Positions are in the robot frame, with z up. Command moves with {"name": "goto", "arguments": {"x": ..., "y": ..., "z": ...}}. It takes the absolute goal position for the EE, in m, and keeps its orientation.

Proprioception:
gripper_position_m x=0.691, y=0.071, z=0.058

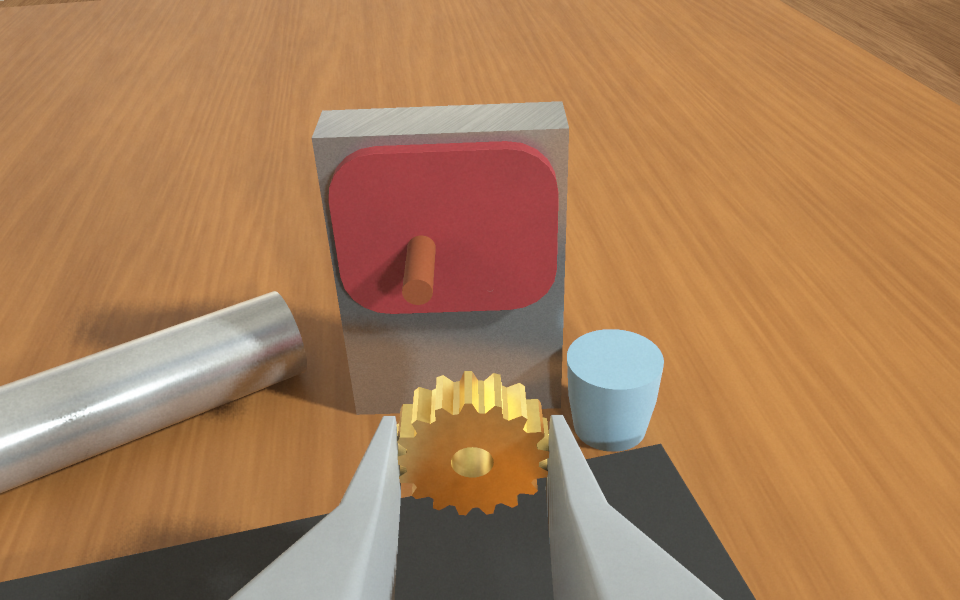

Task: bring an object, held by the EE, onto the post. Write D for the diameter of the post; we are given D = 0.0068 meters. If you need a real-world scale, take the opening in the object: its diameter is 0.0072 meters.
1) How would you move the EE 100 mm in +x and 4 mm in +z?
{"name": "goto", "arguments": {"x": 0.791, "y": 0.071, "z": 0.062}}
